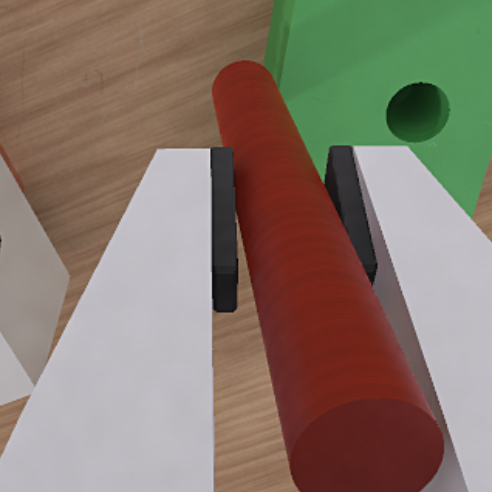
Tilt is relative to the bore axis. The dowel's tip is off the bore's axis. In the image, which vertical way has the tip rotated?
Up
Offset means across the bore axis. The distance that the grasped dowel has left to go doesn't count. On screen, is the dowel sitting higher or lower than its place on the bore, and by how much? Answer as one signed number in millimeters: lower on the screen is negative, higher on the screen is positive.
+3.8 mm
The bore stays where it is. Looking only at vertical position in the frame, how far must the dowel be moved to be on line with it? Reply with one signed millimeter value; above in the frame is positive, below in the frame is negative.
-3.8 mm
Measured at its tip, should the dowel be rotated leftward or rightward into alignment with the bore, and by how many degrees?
Rightward, 2.1°
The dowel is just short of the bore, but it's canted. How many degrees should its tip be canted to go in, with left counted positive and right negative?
-2.1°
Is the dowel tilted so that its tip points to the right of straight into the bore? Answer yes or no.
no
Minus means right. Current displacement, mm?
27.2 mm
